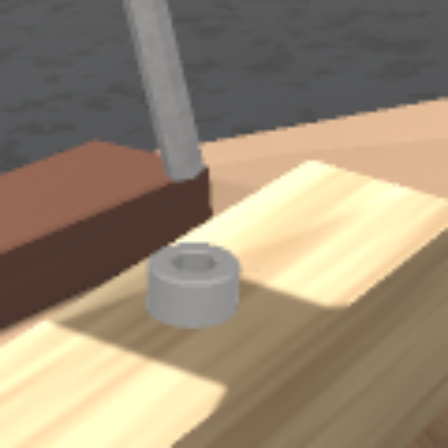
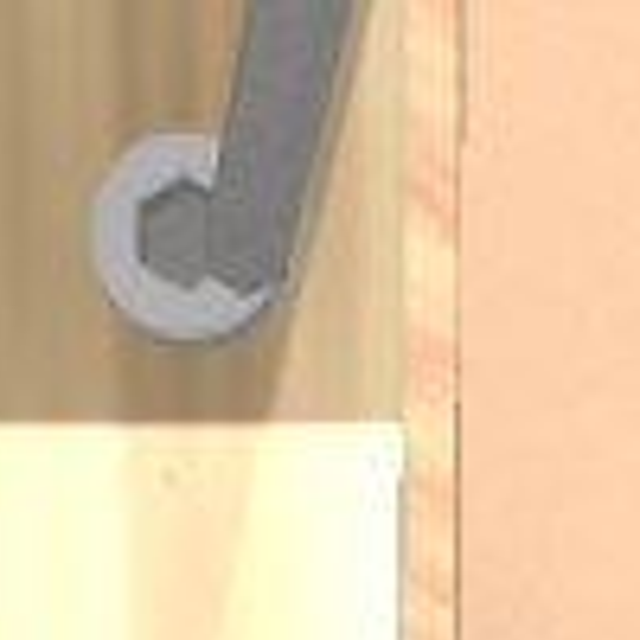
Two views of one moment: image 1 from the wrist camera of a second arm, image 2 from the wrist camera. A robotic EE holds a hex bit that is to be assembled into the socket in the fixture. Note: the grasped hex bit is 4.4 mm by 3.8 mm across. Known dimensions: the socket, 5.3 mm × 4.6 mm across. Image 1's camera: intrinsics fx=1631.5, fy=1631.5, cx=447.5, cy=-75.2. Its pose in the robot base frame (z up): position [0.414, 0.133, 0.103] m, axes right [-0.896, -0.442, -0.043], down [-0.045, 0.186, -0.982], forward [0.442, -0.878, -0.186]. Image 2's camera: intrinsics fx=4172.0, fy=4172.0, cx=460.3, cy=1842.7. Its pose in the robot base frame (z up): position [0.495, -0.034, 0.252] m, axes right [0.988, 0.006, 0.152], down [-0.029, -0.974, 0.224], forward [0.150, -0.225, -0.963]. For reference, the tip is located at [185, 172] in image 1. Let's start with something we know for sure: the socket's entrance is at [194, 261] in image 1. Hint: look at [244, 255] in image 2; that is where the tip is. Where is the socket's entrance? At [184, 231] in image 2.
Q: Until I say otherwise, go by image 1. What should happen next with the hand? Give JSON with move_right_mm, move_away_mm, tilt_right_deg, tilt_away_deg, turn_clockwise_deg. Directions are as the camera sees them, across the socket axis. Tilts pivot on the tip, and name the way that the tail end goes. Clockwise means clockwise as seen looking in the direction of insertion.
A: {"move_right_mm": 1.5, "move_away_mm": -3.7, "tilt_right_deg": 14, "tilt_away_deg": 8, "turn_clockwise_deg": 0}
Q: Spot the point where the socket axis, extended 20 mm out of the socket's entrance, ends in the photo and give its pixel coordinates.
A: [204, 87]
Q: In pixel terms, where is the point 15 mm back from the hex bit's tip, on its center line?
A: [156, 51]
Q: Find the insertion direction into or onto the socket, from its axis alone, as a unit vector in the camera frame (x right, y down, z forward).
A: [-0.09, 0.96, 0.25]
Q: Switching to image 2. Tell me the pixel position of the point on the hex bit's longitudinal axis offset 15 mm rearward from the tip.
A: [273, 119]
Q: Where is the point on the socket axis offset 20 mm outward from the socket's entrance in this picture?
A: [156, 163]
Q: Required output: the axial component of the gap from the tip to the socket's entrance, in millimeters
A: 9
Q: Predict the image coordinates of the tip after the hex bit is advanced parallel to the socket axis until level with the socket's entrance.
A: [253, 280]
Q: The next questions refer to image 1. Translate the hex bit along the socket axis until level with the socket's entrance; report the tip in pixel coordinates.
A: [181, 245]
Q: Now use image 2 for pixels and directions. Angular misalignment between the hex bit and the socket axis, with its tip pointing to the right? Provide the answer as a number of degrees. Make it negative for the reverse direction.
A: -8
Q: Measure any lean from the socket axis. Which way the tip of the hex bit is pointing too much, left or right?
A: It points too much to the left.
